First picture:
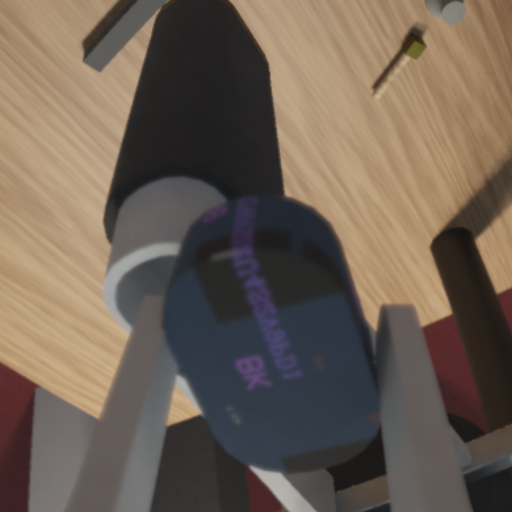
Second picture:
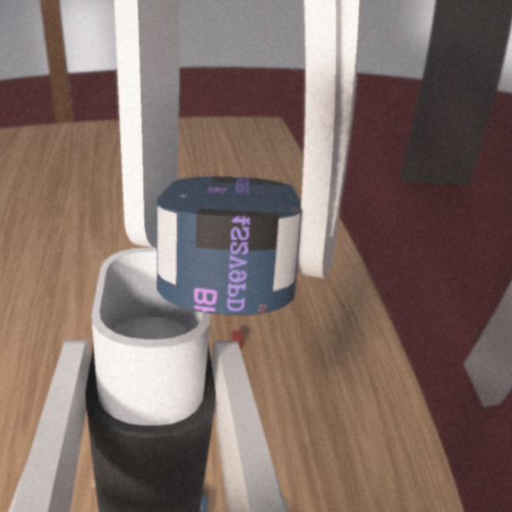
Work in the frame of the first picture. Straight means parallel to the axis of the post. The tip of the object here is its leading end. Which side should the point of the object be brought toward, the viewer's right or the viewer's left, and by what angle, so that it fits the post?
The viewer's left, 4.9°

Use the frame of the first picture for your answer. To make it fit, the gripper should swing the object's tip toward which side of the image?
Left

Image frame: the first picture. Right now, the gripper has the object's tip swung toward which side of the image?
Right

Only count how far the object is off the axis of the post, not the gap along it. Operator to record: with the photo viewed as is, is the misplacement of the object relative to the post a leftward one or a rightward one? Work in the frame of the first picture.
Rightward

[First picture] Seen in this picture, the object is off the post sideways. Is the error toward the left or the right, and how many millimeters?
Toward the right, 13.6 mm

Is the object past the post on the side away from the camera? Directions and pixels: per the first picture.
No

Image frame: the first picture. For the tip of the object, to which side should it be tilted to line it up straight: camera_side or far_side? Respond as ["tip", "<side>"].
["tip", "camera_side"]

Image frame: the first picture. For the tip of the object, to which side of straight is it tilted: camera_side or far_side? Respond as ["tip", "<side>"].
["tip", "far_side"]

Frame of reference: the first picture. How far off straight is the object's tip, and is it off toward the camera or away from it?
7.9°, away from the camera

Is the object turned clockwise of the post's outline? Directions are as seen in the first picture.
Yes.

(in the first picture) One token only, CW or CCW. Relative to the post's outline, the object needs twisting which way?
CCW

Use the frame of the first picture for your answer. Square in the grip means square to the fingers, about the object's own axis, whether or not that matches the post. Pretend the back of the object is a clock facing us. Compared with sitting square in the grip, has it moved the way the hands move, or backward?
It has moved backward, 19.7°.

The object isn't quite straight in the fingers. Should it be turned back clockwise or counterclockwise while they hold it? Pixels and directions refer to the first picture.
It should be turned back clockwise, 19.7 degrees.
